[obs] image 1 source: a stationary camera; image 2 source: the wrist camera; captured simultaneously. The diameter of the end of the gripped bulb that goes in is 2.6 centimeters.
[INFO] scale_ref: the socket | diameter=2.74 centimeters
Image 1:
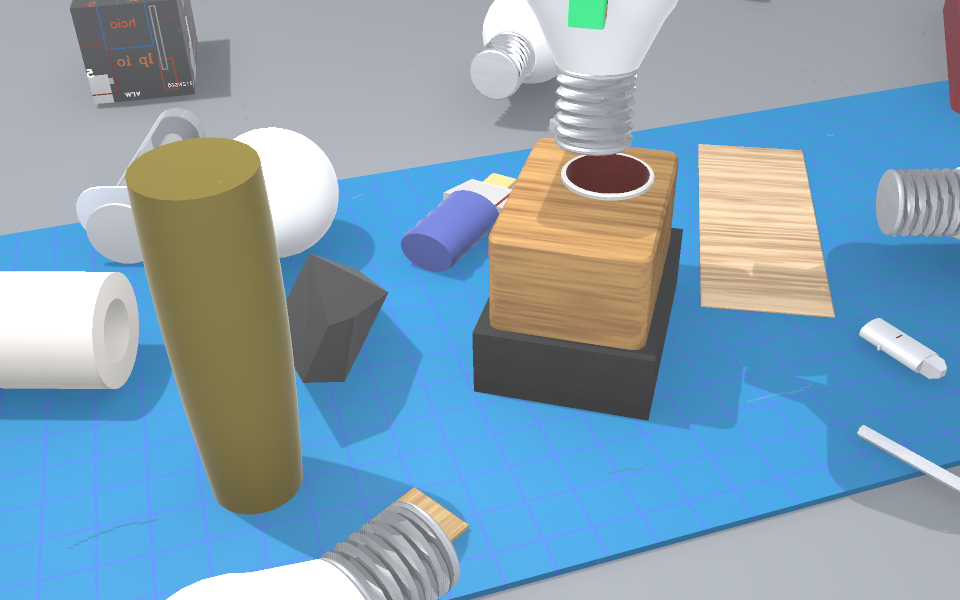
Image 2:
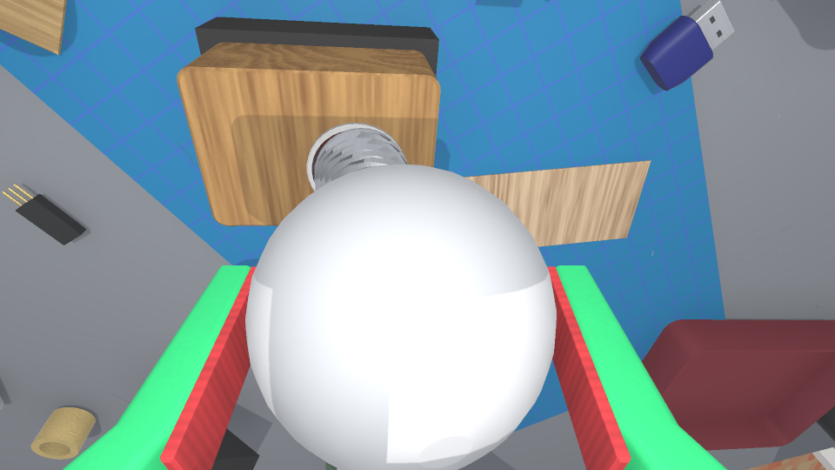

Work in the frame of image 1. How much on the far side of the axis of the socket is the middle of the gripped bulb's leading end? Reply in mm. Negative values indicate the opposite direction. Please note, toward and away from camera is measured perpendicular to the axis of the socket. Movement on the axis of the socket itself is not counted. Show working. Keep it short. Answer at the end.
Image 1: leading end at [592, 143], socket at [607, 172]
Image 2: leading end at [360, 170], socket at [357, 172]
Let g be the gap along the axis, d the offset away from image 1's camera, and s the offset to the right in image 1
s ≈ -5.4 mm
In image 1 it looks 9.3 mm out along the axis: 0.88 g + 0.48 d = 9.3
In image 2 it looks 0.8 mm across the axis (right is positive): 0.98 d + 0.19 s = 0.8
Solving: g = 9.6 mm, d = 1.9 mm
=> 1.9

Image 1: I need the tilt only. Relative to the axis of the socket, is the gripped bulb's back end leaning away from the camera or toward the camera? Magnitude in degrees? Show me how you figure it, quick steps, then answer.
If it were straight, the gripped bulb would be seen about 63° from end-on
It's seen about 71° from end-on
Its back end leans 71 - 63 = 8° away from the camera, so its leading end points toward the camera
=> away, 8 degrees
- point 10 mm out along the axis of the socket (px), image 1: [609, 145]
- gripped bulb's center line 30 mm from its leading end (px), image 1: [598, 51]
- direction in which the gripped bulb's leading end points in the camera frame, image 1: [-0.01, 0.88, 0.47]
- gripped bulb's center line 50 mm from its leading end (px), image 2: [395, 286]
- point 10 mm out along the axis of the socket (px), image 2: [356, 188]
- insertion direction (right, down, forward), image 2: [-0.11, -0.58, 0.81]
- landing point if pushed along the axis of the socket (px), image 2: [360, 155]
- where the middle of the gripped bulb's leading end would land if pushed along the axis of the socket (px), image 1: [591, 169]

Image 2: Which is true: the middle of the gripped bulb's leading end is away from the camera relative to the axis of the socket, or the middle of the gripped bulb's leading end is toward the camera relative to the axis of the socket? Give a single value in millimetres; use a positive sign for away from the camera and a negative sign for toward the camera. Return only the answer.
-5.6

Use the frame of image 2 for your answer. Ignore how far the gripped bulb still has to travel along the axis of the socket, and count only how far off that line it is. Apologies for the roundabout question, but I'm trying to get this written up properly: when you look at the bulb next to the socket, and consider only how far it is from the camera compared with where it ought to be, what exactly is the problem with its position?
It's too close to the camera
